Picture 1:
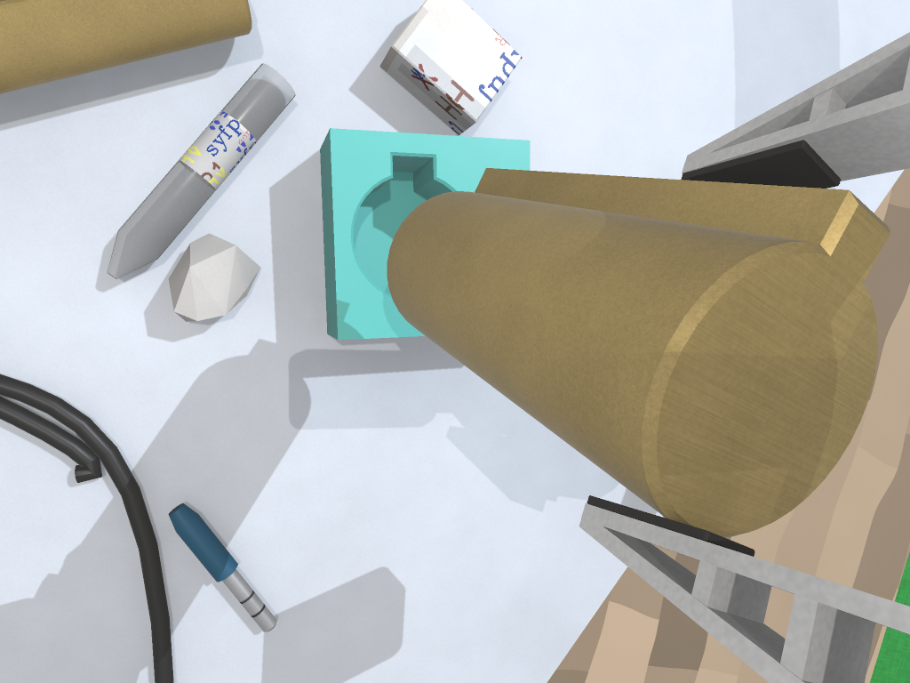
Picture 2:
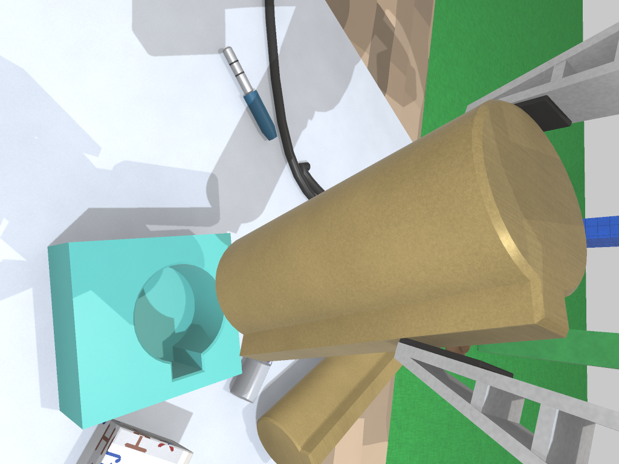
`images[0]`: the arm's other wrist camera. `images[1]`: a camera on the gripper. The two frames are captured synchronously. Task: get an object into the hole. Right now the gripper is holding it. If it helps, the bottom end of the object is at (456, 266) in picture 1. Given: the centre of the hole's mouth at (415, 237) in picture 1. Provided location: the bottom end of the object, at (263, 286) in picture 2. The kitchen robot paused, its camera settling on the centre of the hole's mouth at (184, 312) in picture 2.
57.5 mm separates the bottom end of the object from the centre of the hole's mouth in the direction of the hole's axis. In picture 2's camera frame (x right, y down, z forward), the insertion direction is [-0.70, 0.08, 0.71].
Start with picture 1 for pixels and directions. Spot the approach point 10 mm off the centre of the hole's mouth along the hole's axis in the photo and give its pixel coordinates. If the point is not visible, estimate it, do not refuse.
(423, 235)

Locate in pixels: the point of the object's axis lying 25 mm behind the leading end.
(497, 284)

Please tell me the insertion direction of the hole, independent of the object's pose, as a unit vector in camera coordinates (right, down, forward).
[-0.31, -0.08, 0.95]

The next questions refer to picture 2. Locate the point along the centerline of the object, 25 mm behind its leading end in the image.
(302, 273)

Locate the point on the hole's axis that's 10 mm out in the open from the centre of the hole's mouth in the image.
(194, 313)

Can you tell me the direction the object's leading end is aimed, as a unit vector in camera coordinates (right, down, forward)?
[-0.60, 0.28, 0.75]

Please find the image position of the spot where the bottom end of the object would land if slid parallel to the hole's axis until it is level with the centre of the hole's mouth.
(189, 284)

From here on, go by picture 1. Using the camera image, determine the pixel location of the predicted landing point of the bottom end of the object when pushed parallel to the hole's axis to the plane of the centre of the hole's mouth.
(406, 273)

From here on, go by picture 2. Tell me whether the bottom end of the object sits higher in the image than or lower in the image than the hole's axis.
Higher

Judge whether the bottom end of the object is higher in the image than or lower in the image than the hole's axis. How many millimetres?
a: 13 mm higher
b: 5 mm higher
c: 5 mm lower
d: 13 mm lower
a

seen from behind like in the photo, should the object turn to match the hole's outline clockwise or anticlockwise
anticlockwise

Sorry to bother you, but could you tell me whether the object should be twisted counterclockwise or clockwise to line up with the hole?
Counterclockwise

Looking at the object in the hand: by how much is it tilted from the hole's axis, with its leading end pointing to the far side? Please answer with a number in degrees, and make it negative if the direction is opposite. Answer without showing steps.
8

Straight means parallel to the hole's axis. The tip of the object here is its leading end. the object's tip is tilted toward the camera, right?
no

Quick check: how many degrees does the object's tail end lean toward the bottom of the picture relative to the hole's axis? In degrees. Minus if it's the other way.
-10

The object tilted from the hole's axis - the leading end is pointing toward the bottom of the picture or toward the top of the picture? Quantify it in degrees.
10 degrees down

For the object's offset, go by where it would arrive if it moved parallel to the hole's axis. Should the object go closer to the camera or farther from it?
Closer

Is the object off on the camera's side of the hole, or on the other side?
the other side

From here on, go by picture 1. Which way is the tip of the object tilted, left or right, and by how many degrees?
Left, 5 degrees
